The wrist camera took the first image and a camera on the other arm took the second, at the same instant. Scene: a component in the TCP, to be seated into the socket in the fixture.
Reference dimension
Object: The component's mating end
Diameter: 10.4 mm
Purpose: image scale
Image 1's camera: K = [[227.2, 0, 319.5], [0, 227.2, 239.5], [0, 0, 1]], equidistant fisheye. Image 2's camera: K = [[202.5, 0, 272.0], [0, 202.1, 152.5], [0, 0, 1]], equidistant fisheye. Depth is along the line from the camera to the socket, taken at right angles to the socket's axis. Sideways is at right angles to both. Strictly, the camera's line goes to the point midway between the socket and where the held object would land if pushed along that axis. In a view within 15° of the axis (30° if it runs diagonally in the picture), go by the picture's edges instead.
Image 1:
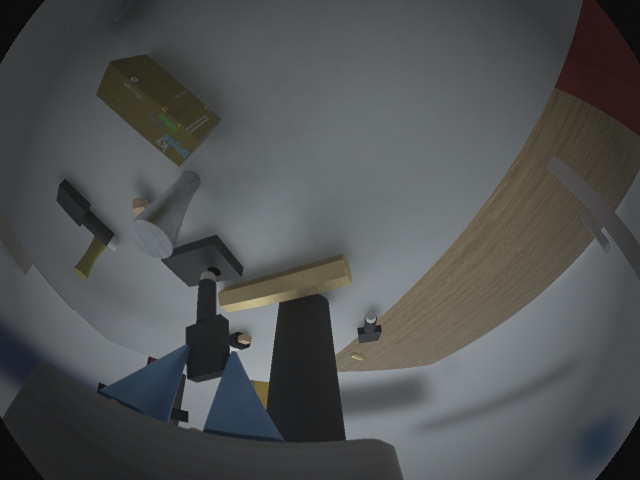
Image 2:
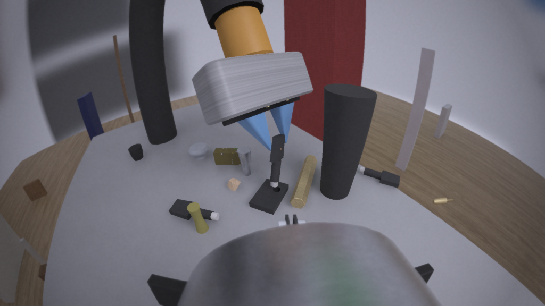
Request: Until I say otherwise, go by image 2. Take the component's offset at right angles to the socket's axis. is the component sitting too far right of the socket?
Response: no

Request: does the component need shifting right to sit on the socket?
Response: yes

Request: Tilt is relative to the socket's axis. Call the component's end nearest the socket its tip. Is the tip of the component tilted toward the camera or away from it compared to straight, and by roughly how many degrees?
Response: Toward the camera, 15°

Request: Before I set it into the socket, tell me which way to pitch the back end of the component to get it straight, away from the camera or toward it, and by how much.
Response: Toward the camera by 15°

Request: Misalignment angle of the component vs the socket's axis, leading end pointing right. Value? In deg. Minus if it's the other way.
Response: -6

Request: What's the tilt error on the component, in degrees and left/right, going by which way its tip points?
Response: 6° left
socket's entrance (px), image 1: [214, 271]
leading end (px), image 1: [208, 276]
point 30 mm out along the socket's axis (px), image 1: [203, 308]
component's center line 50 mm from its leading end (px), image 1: [206, 341]
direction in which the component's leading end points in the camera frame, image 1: [-0.30, -0.61, 0.73]
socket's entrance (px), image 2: [276, 189]
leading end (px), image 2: [274, 185]
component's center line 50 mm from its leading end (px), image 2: [277, 151]
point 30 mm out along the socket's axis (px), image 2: [276, 172]
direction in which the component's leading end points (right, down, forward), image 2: [-0.09, 0.95, 0.30]
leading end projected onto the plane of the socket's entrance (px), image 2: [274, 189]
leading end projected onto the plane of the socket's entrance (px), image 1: [210, 268]

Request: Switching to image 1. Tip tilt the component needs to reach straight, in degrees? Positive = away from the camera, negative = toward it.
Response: -13°

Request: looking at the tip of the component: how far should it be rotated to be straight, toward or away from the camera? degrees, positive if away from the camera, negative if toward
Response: -13°
